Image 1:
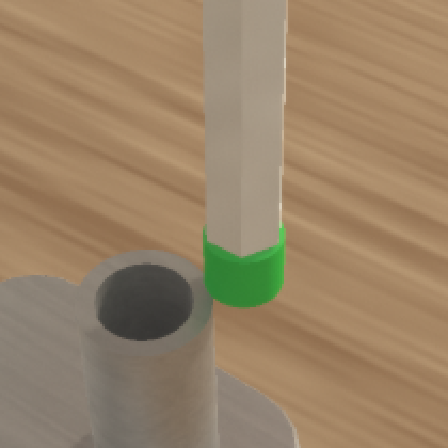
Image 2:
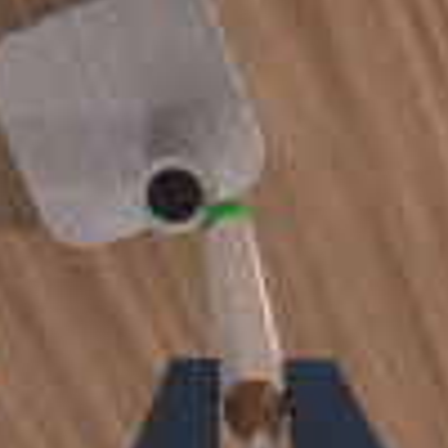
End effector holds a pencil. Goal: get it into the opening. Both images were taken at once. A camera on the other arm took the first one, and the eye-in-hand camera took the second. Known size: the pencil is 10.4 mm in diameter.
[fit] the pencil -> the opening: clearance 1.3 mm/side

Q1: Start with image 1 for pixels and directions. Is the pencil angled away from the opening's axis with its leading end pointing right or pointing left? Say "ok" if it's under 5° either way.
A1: ok

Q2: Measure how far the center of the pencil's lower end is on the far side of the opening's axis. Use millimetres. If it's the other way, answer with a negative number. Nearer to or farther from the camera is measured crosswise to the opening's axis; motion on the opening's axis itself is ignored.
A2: 1.0

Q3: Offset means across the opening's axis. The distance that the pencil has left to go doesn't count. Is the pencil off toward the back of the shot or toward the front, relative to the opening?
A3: Toward the back

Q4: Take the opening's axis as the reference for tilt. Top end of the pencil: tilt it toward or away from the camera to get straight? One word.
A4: toward

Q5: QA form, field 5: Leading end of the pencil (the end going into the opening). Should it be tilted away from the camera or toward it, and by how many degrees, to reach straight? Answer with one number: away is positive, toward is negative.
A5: 3°
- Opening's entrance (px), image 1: (143, 301)
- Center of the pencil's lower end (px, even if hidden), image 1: (243, 283)
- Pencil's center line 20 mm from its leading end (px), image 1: (244, 170)
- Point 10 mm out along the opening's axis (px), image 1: (139, 250)
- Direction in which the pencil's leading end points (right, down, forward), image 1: [-0.01, 0.68, 0.73]
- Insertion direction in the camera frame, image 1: [0.00, 0.64, 0.76]
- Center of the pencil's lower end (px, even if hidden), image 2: (227, 221)
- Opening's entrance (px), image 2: (174, 195)
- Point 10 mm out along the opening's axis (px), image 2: (172, 209)
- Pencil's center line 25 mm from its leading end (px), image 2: (233, 258)
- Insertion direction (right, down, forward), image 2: [0.00, -0.40, 0.91]
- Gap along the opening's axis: 1.4 mm
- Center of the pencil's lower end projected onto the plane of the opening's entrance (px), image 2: (227, 219)
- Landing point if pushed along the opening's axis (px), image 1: (243, 290)
